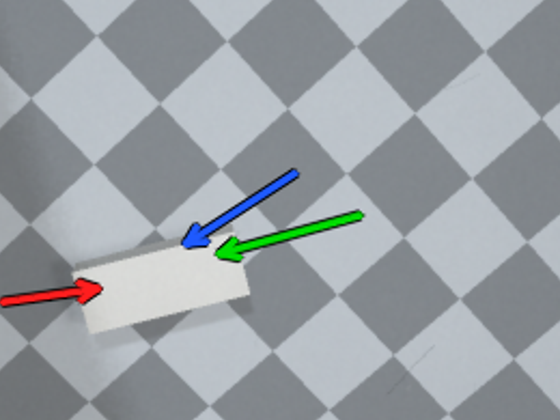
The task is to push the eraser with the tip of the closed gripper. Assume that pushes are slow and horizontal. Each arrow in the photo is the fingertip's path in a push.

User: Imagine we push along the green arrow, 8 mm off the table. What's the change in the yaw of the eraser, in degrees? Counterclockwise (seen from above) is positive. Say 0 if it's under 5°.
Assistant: 0
